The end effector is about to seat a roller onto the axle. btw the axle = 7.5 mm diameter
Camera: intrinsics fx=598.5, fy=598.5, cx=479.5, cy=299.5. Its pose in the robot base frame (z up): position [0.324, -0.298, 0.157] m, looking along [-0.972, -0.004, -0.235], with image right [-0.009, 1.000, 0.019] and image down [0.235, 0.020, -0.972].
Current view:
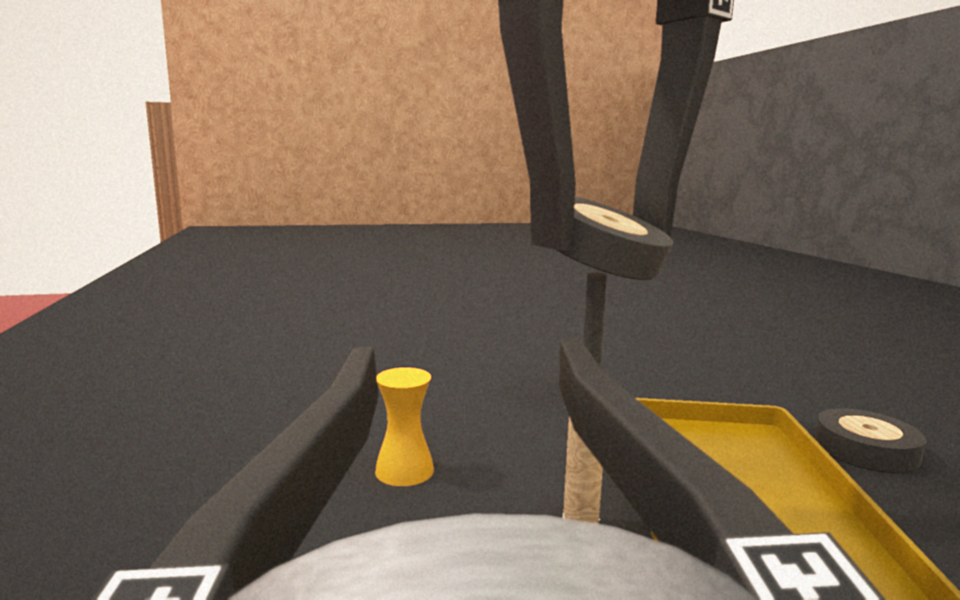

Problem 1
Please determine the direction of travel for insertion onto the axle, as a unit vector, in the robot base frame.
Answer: [0.00, 0.00, -1.00]
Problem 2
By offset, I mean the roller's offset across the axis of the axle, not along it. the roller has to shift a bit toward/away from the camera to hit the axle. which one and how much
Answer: toward, 3.4 mm
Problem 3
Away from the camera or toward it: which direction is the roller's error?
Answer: Away from the camera.
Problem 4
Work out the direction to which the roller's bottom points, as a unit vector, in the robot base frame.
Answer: [-0.16, -0.28, -0.95]
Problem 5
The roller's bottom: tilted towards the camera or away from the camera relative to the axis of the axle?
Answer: away
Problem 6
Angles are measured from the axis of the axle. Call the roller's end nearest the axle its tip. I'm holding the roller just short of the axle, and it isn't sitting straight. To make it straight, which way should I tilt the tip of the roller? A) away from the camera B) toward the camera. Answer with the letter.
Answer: B
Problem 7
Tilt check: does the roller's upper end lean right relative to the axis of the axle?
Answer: yes
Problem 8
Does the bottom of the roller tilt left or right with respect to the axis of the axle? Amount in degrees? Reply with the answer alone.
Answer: left, 18°
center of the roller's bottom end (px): [596, 251]
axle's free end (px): [596, 274]
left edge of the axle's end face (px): [587, 273]
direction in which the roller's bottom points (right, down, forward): [-0.30, 0.88, 0.38]
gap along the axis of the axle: 8.4 mm
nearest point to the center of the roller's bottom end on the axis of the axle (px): [598, 253]
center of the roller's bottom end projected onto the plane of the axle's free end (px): [595, 272]
